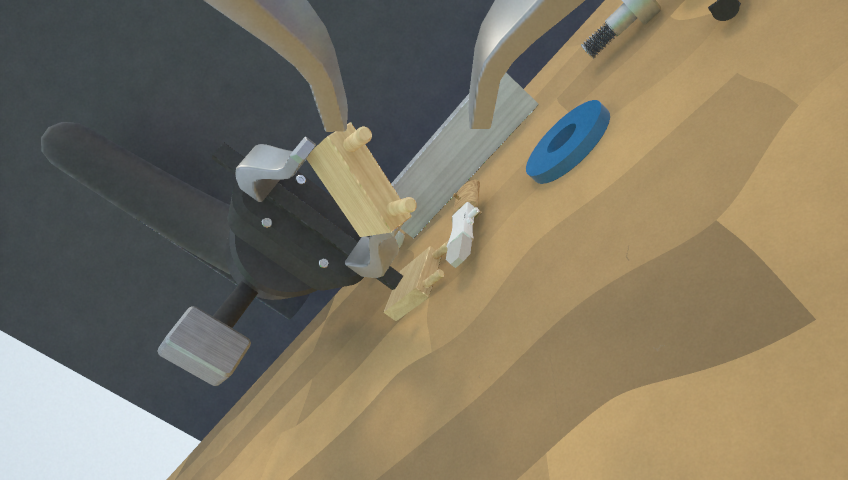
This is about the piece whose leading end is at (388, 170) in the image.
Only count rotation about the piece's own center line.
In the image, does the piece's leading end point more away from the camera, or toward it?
toward
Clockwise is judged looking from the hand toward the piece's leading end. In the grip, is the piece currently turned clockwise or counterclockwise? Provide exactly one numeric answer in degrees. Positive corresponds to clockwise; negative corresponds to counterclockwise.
-18
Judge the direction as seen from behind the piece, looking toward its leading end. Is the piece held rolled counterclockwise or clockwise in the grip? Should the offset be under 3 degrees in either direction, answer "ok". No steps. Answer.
counterclockwise
